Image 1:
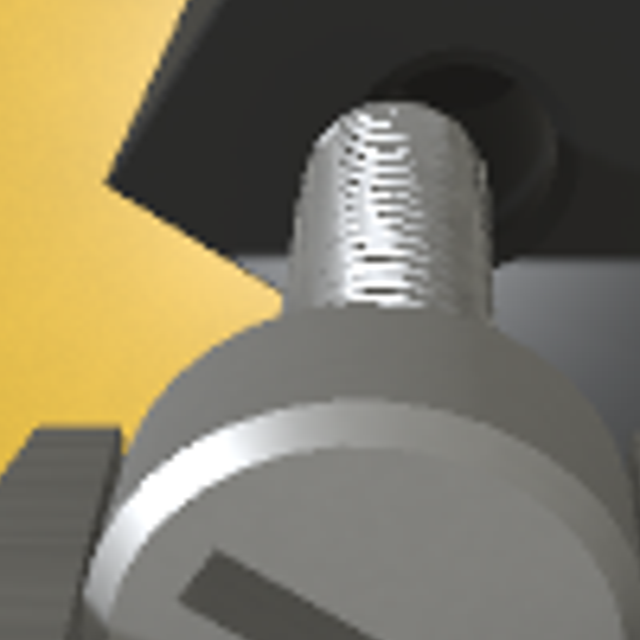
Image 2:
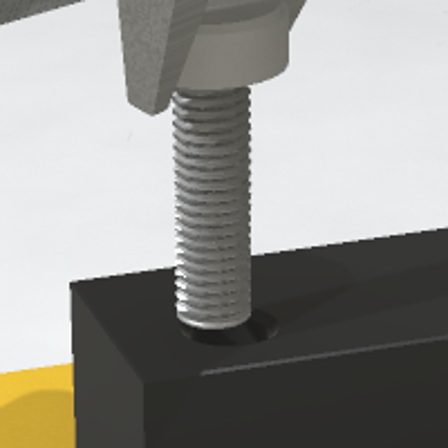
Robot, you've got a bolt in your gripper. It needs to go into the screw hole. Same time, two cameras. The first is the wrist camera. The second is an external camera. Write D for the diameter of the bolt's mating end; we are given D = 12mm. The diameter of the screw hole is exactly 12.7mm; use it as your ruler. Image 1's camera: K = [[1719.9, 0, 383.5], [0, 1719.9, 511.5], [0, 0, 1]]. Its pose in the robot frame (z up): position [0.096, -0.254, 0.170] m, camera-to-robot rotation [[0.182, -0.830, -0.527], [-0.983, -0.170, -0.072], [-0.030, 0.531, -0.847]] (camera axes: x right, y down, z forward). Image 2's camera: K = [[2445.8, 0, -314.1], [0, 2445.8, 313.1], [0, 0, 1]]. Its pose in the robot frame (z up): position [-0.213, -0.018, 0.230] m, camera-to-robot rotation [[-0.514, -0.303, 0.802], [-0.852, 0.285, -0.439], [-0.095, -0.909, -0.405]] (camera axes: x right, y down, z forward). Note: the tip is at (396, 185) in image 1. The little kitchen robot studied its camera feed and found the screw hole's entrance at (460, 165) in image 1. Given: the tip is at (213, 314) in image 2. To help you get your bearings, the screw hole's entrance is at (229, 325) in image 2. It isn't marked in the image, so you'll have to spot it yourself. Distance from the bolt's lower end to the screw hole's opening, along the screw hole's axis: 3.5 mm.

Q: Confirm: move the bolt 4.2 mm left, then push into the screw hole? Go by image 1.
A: No. That move goes the wrong way. Move the bolt 4.2 mm right. Then slide it straight in.
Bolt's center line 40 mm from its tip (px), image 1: (375, 515)
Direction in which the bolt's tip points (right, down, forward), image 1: [0.03, -0.53, 0.85]
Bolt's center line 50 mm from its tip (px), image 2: (210, 13)
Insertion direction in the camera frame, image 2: [0.10, 0.91, 0.41]
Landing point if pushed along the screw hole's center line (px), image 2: (213, 334)
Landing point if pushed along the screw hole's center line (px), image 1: (397, 166)
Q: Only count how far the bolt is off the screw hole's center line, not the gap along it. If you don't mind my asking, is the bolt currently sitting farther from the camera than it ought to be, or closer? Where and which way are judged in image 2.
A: closer
